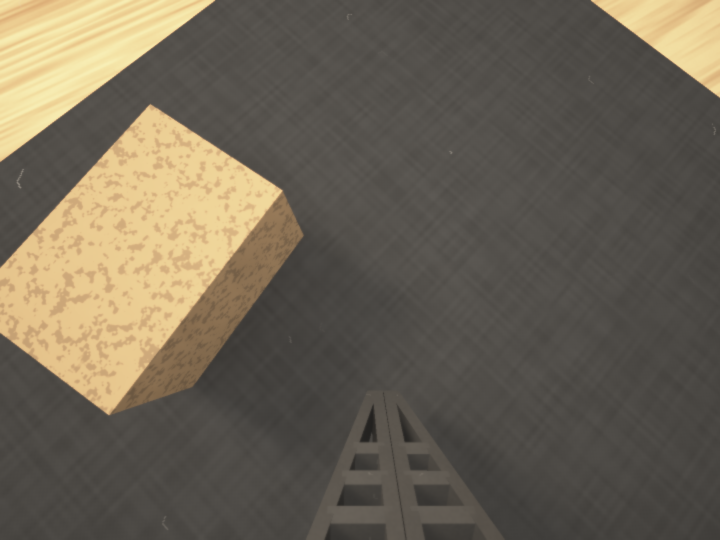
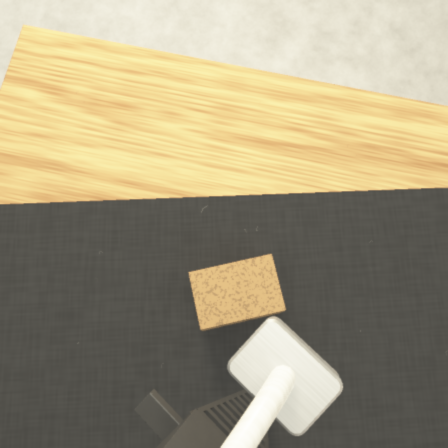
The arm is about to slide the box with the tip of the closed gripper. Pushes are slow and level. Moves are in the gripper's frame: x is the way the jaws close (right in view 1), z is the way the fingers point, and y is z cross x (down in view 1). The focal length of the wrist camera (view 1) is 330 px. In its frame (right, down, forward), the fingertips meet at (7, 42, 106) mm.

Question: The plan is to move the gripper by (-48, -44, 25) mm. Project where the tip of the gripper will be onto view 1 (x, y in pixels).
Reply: (242, 246)

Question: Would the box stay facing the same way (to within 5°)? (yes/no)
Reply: no

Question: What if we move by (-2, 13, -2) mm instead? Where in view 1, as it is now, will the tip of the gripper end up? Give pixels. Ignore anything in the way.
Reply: (375, 440)
